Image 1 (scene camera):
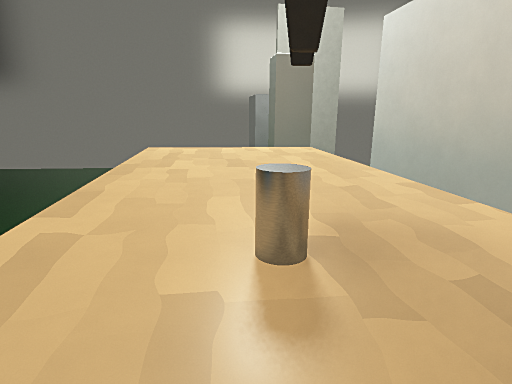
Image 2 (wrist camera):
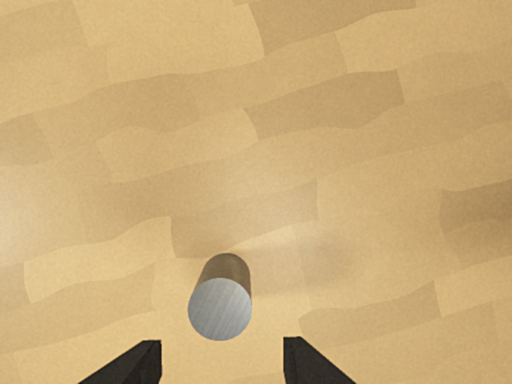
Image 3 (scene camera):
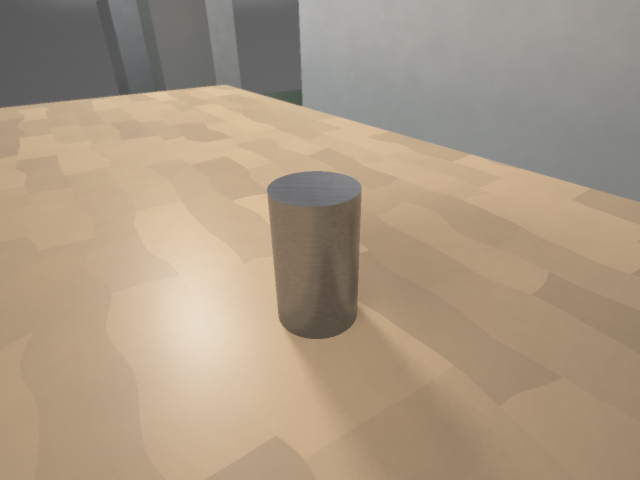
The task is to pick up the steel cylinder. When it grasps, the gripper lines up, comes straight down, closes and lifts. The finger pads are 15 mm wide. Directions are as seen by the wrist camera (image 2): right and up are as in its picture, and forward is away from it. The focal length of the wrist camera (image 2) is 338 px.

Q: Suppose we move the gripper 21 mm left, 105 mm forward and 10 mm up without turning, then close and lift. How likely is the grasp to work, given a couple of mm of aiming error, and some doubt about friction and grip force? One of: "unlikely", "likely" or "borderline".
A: unlikely

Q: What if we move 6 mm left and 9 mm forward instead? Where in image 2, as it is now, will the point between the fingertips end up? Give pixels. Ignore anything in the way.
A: (211, 345)

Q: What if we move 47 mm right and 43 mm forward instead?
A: (317, 316)
